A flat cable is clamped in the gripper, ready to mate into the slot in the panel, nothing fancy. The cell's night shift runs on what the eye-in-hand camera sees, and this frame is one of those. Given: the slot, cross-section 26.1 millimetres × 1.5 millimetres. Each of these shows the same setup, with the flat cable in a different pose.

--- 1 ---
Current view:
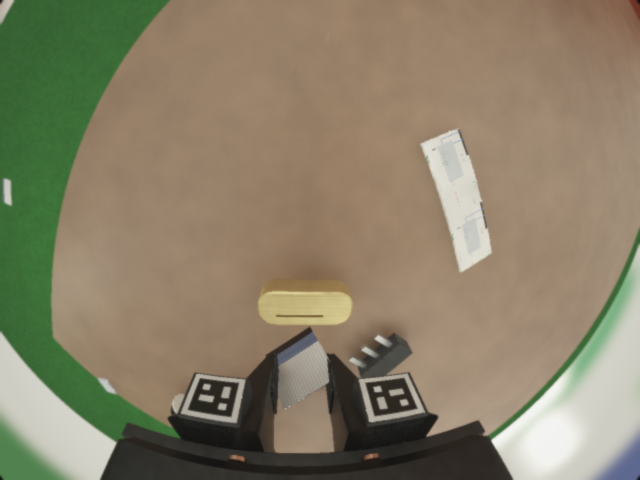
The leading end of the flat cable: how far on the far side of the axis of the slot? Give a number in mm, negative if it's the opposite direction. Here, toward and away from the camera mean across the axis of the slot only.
-3
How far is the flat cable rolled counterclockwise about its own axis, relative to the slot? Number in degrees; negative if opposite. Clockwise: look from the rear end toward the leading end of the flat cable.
31
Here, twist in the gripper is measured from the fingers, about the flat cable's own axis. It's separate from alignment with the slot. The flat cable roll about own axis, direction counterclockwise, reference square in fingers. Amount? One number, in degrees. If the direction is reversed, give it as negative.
31
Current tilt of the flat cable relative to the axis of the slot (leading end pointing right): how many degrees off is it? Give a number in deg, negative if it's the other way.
-18
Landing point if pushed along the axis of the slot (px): (289, 312)
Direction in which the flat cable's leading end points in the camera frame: [-0.37, -0.35, 0.86]

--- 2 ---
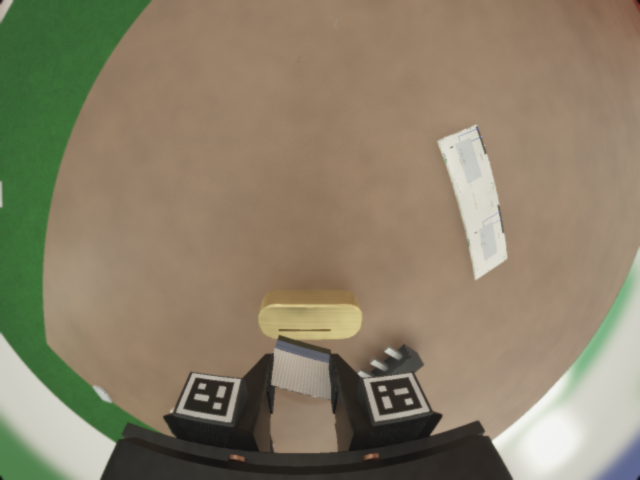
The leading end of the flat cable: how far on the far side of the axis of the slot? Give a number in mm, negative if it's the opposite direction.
0
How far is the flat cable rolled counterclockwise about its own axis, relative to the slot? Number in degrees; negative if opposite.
-17
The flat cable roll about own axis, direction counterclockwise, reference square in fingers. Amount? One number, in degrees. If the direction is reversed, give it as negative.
-17
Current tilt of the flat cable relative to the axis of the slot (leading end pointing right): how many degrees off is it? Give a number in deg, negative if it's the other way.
6
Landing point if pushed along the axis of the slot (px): (304, 330)
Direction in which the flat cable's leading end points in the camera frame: [0.03, -0.26, 0.97]

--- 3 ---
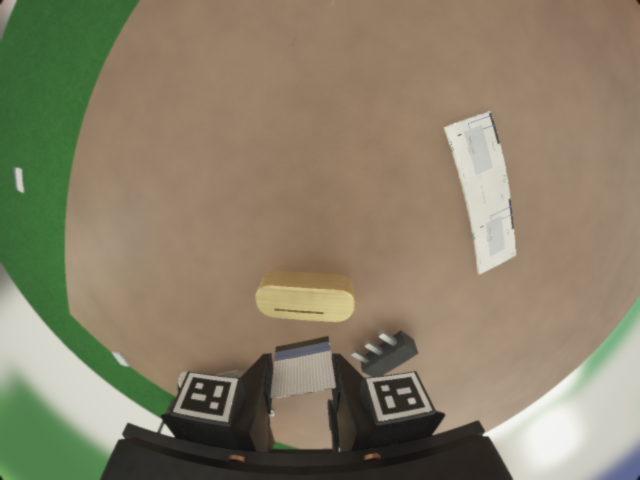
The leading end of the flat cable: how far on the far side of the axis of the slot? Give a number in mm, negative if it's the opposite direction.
1
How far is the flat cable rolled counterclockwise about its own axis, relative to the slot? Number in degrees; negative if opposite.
16
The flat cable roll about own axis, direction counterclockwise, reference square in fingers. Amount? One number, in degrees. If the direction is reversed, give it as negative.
16
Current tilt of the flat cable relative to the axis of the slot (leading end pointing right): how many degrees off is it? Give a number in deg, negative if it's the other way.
-5
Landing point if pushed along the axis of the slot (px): (305, 314)
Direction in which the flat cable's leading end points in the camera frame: [-0.07, -0.30, 0.95]

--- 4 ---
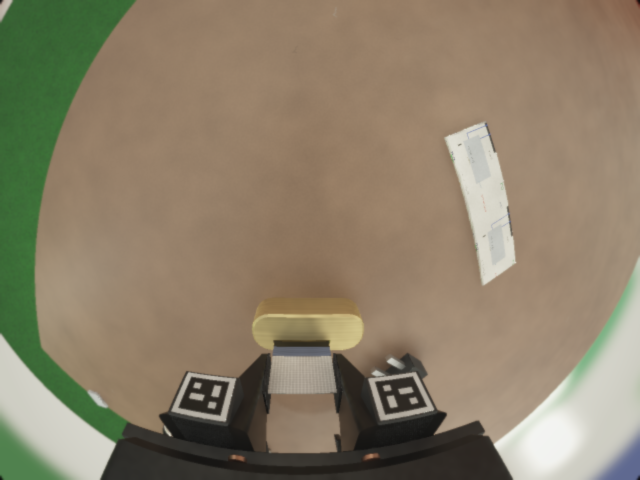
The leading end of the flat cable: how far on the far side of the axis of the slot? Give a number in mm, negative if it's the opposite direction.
0
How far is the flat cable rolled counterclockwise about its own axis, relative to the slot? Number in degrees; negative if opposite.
0
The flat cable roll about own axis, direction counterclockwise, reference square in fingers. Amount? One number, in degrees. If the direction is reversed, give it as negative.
0
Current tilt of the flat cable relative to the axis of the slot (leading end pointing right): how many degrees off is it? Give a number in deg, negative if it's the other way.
0
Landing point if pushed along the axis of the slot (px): (301, 341)
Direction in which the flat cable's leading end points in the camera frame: [-0.07, -0.30, 0.95]

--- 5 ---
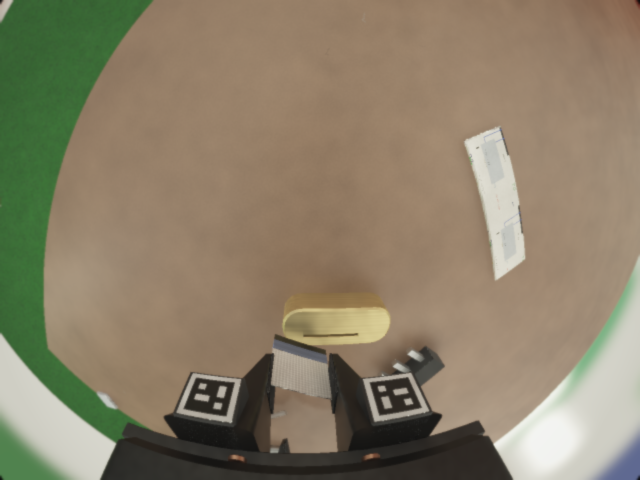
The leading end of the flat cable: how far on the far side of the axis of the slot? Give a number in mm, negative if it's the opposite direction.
0
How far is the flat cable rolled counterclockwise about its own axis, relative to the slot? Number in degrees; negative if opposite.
-22
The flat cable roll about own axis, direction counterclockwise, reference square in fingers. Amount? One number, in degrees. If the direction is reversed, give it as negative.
-22
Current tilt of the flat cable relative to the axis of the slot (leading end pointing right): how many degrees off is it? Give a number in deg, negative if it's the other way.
0
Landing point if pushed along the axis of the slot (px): (300, 338)
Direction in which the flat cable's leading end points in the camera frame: [-0.07, -0.26, 0.96]

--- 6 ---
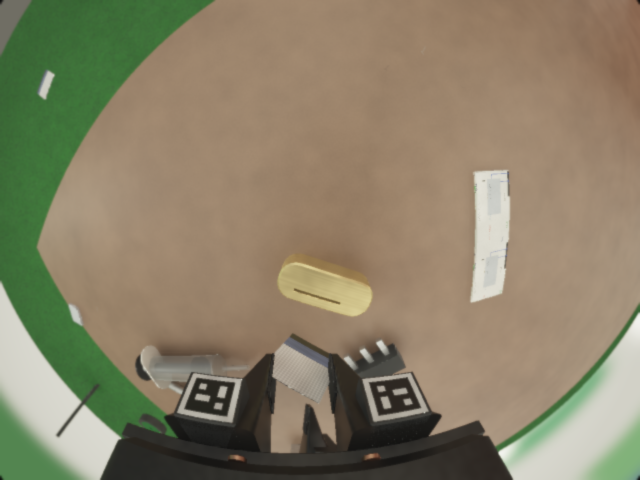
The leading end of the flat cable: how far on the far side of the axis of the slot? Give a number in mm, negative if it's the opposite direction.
13
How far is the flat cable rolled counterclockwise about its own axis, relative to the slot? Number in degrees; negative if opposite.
-3
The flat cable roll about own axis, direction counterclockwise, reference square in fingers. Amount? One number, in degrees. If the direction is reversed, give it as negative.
-22
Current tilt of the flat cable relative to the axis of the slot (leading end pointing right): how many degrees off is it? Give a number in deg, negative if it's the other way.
18
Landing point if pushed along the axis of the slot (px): (316, 317)
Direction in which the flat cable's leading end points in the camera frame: [0.31, -0.13, 0.94]

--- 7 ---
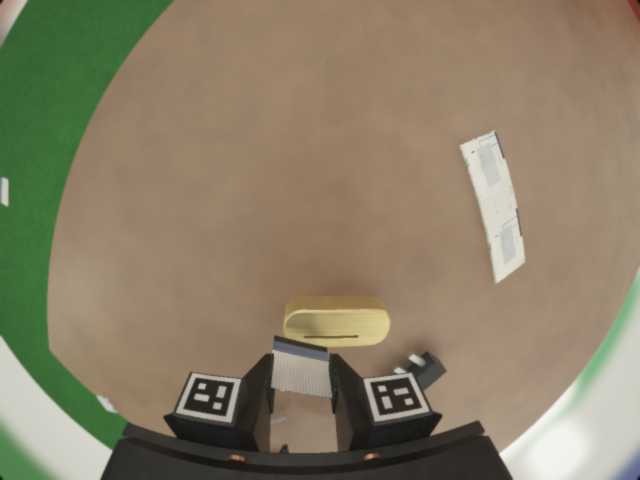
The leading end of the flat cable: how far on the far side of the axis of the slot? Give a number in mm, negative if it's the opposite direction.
-1
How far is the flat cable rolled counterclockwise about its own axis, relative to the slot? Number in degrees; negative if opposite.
-17
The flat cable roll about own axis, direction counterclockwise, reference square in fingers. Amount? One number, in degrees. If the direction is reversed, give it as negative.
-17
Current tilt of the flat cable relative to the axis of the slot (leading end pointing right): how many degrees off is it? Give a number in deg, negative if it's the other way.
-1
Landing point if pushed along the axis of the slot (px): (301, 337)
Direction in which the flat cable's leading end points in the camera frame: [-0.07, -0.30, 0.95]
